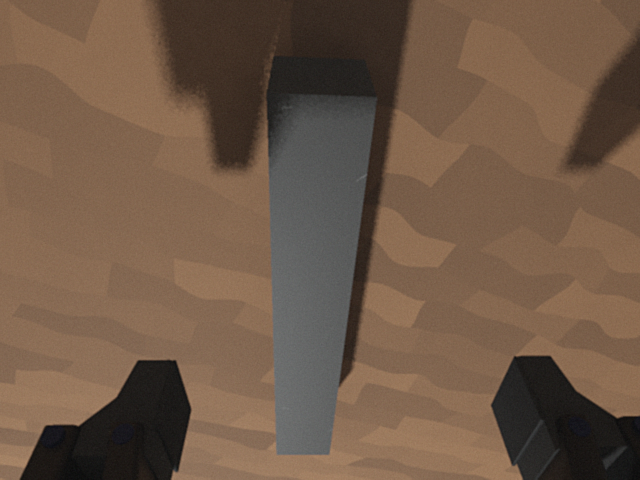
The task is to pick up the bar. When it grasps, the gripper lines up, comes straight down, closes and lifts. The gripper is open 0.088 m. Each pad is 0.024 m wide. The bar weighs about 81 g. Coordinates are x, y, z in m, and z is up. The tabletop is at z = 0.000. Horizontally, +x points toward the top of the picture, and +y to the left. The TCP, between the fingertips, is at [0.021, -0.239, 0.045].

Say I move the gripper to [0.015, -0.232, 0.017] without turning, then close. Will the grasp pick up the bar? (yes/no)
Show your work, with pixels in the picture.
Open fingertips: [184, 324] and [447, 321]
Their height above the table: 0.017 m
Way in: clear.
The fingers overlap it by 0.007 m from their tips.
Width at the pads: 0.022 m
Once gripped, the pads press on it head-on.
Weight: about 81 g
Center of mass: [309, 309], 0.001 m horizontally from the middle of where it's gripped
The pads can hold that.
Answer: yes

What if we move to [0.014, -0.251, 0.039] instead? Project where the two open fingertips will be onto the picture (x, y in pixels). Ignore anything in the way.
[234, 380] and [528, 376]

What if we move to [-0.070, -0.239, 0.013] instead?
[237, 437] and [427, 434]
